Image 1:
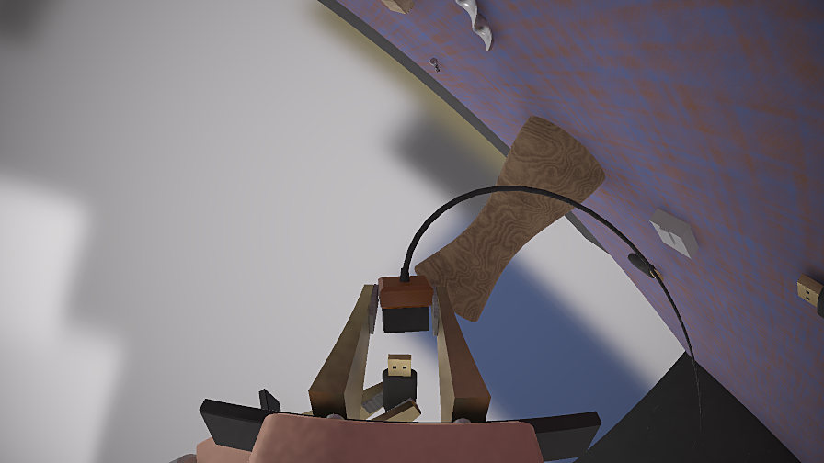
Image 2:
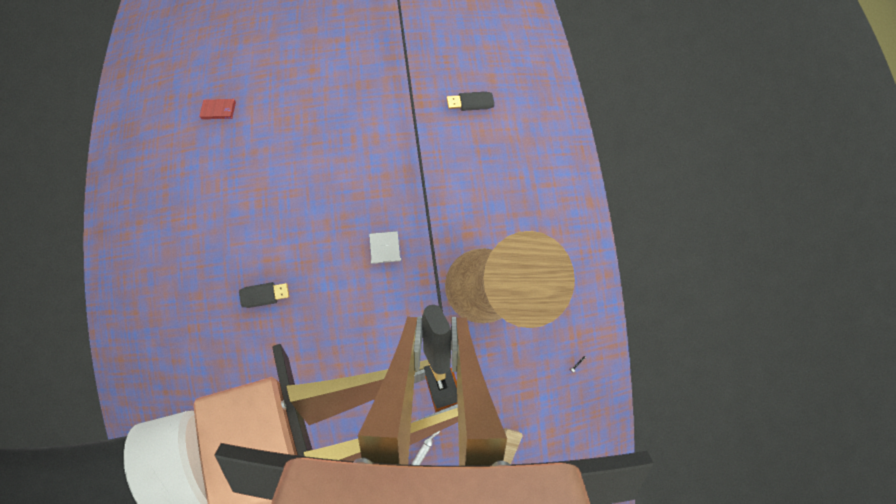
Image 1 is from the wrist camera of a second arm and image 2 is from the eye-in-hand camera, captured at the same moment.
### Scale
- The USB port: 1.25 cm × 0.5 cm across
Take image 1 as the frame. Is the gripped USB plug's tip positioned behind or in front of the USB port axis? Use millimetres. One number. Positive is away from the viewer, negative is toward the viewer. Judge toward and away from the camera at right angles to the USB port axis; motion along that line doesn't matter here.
0
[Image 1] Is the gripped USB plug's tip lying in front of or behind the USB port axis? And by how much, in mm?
0 mm
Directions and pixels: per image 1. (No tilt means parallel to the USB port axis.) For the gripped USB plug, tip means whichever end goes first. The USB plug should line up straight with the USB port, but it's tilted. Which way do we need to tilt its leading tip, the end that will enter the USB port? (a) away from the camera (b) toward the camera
a
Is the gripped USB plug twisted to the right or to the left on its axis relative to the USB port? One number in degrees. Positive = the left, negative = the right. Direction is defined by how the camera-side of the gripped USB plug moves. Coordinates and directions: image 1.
8
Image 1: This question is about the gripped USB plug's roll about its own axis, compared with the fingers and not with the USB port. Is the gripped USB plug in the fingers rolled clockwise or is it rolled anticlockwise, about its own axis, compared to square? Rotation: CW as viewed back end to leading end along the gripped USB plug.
anticlockwise
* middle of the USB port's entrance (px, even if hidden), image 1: [404, 326]
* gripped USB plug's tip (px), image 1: [399, 356]
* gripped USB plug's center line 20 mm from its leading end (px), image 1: [399, 383]
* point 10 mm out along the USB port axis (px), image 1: [404, 343]
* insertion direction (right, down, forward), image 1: [0.01, -0.98, -0.22]
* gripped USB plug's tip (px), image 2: [436, 370]
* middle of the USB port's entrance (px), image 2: [440, 379]
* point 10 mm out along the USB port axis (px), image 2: [437, 371]
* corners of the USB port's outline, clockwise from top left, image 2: [432, 371], [441, 368], [447, 388], [438, 390]
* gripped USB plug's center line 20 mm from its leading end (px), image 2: [436, 349]
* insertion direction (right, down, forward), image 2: [0.13, 0.66, 0.74]
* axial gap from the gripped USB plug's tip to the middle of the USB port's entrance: 18 mm
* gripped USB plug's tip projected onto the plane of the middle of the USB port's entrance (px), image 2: [441, 383]
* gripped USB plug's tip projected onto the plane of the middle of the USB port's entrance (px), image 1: [399, 326]
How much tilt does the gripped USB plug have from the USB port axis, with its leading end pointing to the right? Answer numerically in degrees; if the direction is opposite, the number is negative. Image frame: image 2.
-9
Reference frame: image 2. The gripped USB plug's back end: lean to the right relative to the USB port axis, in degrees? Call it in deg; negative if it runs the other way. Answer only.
9
